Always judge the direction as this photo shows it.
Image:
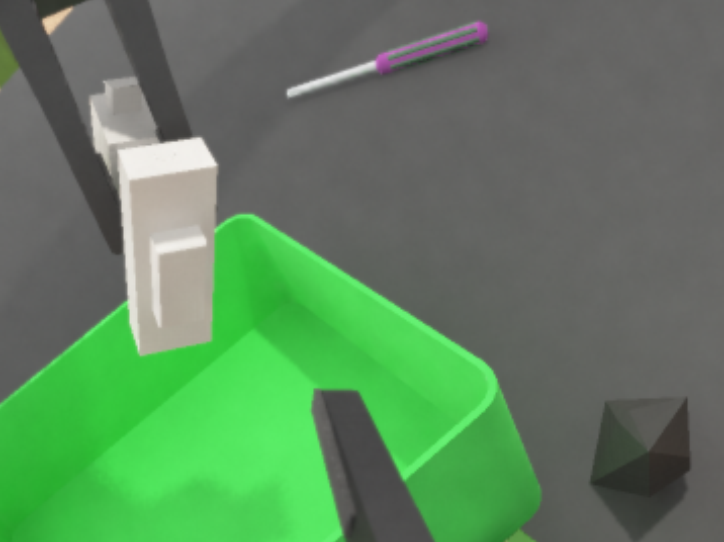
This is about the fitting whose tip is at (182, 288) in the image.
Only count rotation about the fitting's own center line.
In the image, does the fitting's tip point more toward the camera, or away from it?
Toward

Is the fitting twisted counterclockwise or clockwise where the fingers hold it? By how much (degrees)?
16.1 deg clockwise

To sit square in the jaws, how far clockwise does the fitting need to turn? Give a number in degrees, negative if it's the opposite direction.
-16.1
